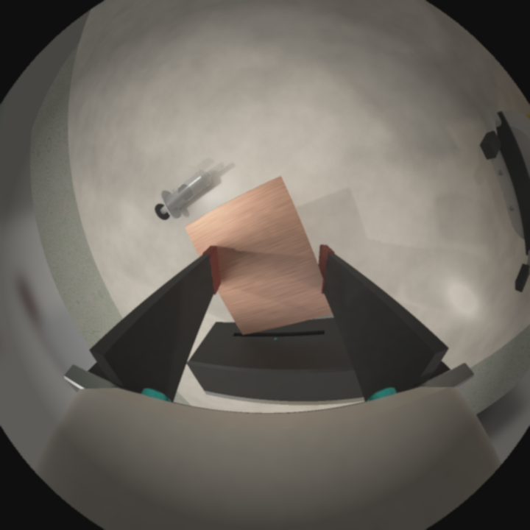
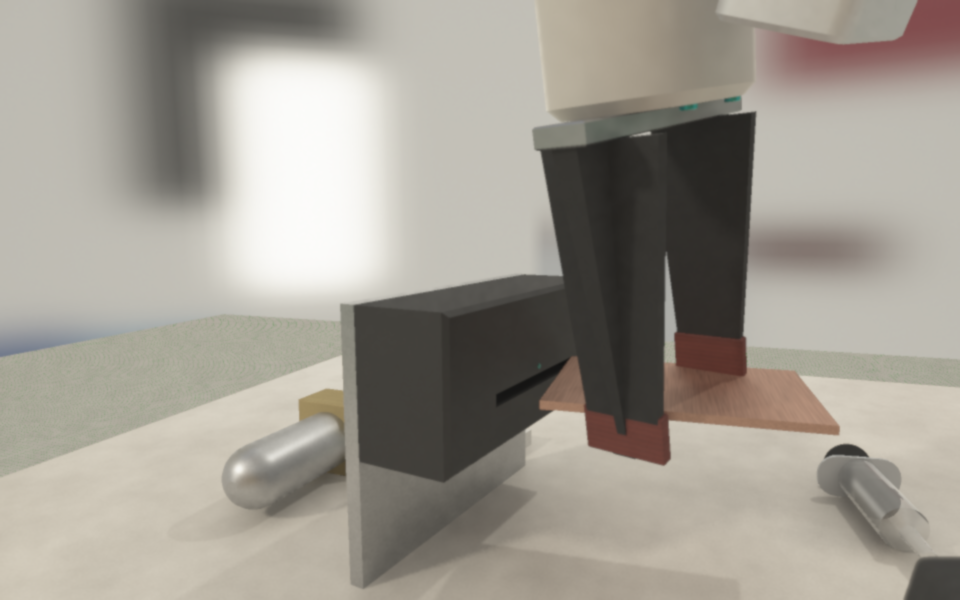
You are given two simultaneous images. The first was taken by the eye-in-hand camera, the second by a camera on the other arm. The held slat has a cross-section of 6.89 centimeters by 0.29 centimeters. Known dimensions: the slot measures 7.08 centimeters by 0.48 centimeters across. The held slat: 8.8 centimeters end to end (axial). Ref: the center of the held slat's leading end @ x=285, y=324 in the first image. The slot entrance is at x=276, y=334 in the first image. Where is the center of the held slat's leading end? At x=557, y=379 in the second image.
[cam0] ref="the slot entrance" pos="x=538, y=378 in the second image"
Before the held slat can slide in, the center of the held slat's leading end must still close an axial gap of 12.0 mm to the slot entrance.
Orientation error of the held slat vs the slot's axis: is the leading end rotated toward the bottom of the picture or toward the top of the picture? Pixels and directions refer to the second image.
down
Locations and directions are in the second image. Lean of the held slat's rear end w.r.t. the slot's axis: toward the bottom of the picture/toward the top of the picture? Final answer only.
up
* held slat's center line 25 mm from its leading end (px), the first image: x=271, y=294
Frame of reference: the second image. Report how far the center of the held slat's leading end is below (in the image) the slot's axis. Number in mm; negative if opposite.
-0.8
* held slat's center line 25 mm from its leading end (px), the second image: x=624, y=384
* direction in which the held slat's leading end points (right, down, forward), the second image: [-0.96, -0.04, 0.28]
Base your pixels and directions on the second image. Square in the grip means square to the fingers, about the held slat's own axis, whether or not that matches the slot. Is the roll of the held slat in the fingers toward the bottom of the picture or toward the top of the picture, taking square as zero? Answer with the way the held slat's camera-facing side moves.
up
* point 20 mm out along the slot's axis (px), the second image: x=585, y=385
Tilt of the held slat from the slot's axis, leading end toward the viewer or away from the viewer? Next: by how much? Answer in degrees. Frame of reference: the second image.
13.4 degrees toward
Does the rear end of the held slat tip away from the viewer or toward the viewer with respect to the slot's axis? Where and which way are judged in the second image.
away
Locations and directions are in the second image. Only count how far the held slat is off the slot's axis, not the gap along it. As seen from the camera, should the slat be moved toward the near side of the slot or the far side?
far
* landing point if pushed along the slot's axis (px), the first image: x=287, y=337
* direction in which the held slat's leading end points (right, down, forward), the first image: [0.41, 0.88, 0.23]
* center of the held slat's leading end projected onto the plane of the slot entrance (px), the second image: x=529, y=375
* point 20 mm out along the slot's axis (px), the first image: x=272, y=313
